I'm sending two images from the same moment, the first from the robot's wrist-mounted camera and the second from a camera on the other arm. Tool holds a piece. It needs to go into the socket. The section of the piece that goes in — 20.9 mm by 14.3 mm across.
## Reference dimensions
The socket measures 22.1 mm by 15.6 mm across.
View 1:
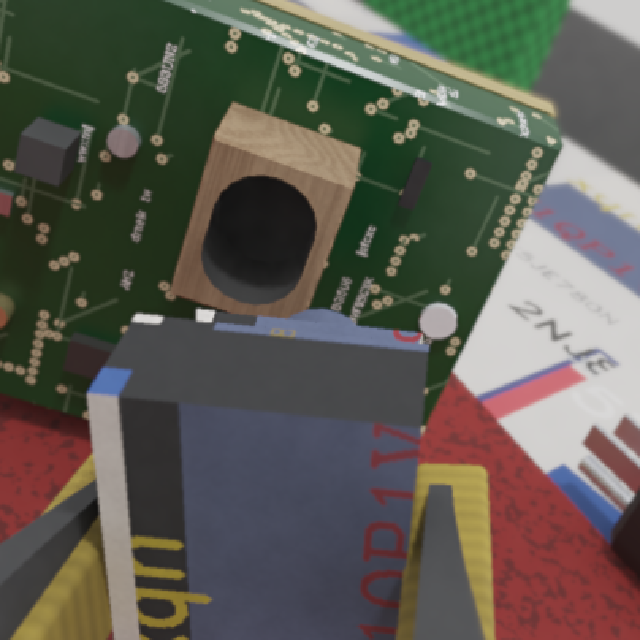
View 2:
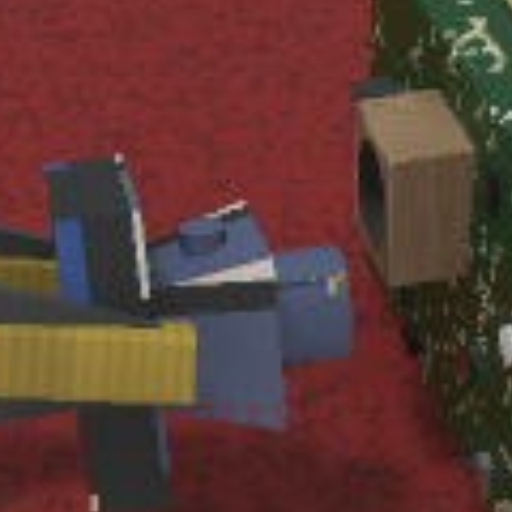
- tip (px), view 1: (321, 366)
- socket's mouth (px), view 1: (258, 242)
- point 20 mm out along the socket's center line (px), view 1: (235, 310)
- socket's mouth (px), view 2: (371, 195)
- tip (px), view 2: (342, 301)
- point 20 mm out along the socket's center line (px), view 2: (264, 212)
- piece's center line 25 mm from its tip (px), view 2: (205, 321)
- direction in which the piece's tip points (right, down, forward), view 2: [0.99, -0.14, 0.09]
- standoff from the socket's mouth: 0.95 cm
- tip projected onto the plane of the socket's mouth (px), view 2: (393, 292)
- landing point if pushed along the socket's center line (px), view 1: (327, 332)
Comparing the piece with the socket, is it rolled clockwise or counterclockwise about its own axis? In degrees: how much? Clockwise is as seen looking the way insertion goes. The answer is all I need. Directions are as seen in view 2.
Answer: counterclockwise, 16°
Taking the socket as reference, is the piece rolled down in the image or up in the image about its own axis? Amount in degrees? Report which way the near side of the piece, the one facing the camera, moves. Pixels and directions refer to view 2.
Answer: up, 16°
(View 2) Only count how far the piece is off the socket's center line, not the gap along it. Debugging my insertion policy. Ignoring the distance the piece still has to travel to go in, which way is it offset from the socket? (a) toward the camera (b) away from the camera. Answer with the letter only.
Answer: a
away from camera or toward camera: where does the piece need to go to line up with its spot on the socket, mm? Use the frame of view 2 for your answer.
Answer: away from camera, 4.3 mm
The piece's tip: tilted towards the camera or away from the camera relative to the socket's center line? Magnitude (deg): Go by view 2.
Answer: towards, 2°
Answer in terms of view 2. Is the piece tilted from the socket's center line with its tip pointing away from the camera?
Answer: no
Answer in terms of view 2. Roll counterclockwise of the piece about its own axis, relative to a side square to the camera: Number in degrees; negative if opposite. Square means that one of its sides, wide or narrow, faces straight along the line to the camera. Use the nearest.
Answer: -24
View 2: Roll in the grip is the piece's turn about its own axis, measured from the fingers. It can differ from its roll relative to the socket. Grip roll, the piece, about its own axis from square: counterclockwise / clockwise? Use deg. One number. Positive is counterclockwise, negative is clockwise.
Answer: -5
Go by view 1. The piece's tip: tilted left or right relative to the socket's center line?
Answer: right
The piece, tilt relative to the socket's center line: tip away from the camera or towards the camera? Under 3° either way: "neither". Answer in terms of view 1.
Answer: neither
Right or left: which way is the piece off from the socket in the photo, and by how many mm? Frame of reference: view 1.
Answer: Right, 13.6 mm
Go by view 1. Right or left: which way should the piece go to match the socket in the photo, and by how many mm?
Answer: Left, 13.6 mm
